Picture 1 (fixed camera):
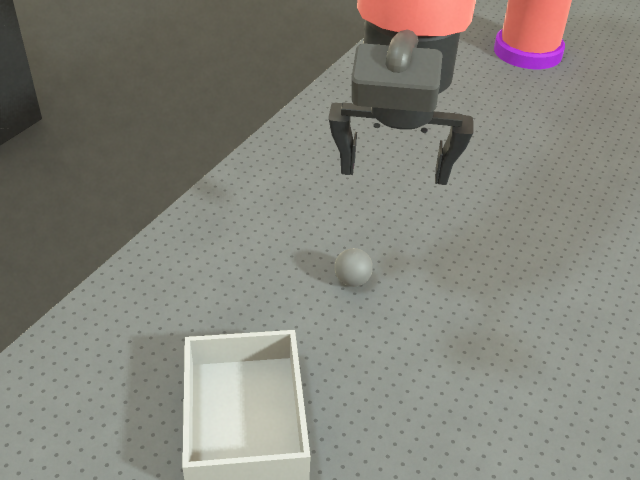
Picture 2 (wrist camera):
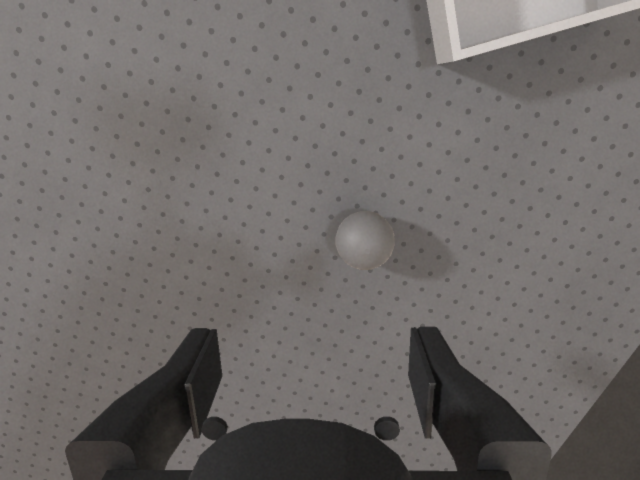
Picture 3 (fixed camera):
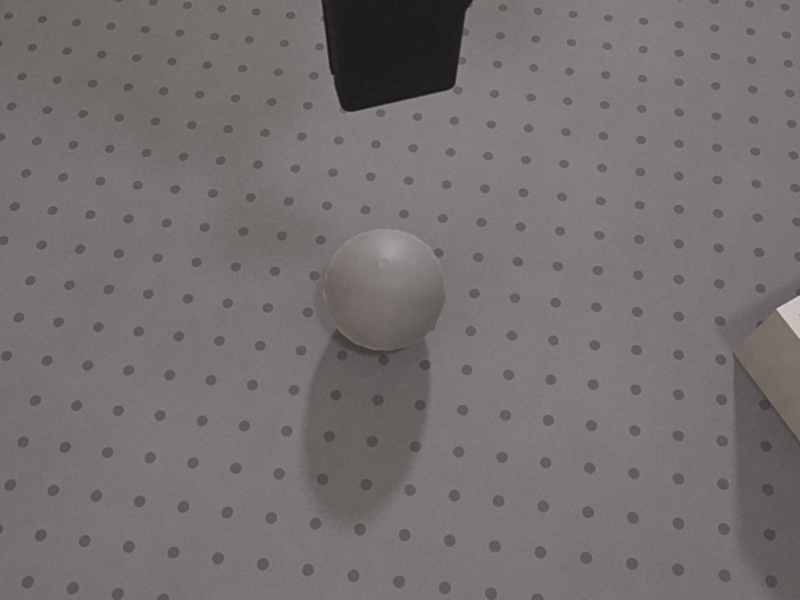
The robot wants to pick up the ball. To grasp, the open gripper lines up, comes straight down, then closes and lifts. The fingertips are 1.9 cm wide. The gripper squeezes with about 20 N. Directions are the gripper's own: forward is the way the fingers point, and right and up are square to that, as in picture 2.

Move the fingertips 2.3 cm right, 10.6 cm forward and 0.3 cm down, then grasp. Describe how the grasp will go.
It's held firmly, and lifts cleanly.

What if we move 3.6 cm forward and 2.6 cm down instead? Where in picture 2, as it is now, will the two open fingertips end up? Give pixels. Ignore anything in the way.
(246, 353) and (391, 352)

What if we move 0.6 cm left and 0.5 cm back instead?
(198, 361) and (393, 360)

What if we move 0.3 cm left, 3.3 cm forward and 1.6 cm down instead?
(234, 338) and (385, 337)

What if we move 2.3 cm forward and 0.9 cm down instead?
(236, 336) and (397, 335)
